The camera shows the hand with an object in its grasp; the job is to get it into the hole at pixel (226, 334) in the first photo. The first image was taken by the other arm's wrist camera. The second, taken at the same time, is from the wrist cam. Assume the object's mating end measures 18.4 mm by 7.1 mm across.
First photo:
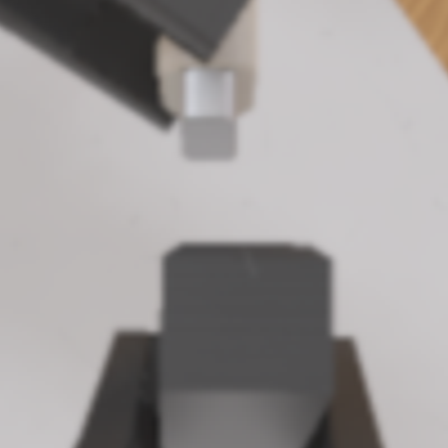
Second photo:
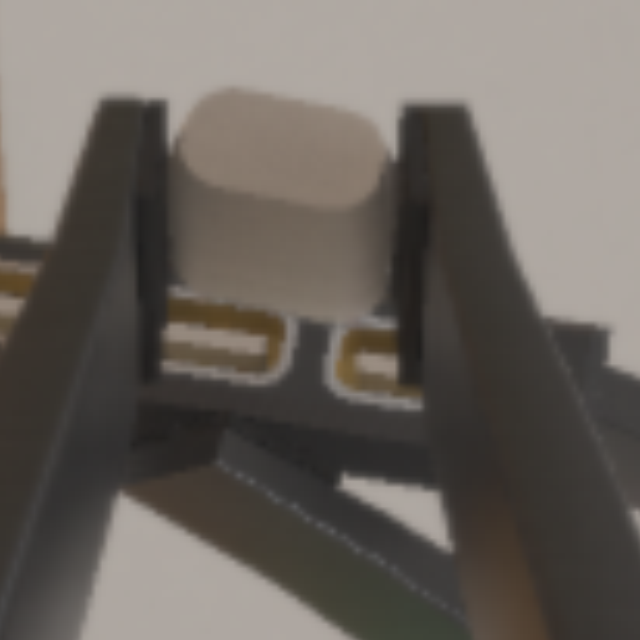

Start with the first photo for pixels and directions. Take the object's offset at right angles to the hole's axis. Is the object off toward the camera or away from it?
toward
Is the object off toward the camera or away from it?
toward
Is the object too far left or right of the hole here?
left
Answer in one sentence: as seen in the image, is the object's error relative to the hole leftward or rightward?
Its error is leftward.
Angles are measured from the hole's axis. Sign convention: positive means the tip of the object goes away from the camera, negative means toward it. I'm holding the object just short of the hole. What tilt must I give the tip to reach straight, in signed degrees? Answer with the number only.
-3
